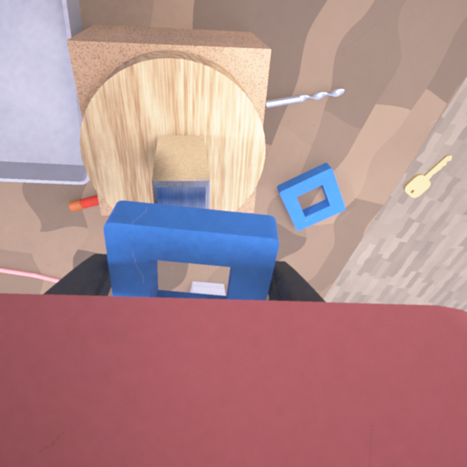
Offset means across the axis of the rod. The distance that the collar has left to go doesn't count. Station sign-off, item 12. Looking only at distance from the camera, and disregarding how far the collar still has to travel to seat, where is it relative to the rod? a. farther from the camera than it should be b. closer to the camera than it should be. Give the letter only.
a
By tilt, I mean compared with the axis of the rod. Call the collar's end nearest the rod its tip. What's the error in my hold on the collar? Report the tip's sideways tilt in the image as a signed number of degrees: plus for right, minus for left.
7.9°
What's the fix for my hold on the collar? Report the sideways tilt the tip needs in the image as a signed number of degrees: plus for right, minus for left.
-7.9°
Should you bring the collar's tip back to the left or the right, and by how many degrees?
The left, 7.9°
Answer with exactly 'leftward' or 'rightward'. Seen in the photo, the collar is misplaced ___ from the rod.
rightward
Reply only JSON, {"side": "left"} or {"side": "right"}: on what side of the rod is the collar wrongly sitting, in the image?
{"side": "right"}
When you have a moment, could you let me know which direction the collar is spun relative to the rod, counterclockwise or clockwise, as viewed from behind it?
Clockwise
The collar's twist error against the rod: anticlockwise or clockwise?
The twist error is clockwise.
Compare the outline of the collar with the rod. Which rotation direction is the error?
Clockwise
